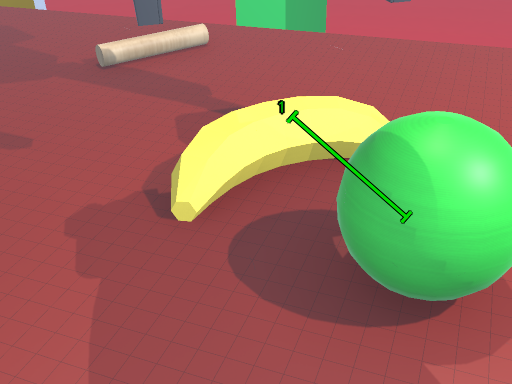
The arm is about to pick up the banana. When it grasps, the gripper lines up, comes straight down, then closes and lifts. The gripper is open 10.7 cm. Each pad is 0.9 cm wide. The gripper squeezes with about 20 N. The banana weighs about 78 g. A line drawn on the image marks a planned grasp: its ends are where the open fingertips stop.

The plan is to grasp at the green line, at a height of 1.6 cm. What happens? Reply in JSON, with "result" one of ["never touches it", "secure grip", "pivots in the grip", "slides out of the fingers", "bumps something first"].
{"result": "bumps something first"}

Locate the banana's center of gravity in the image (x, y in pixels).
(278, 141)
